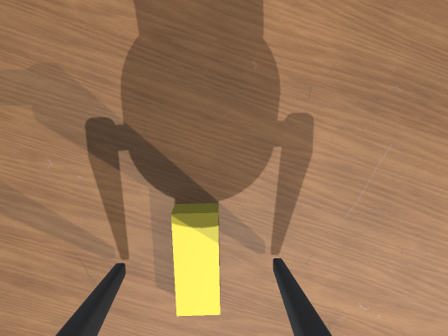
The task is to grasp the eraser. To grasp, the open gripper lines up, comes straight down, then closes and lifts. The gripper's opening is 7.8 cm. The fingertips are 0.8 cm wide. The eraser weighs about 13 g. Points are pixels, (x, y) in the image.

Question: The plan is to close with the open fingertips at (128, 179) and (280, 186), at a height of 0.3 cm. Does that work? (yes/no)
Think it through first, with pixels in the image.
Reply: Way in: clear.
Between the pads: nothing. They close 0.8 cm to the side of it.
Answer: no
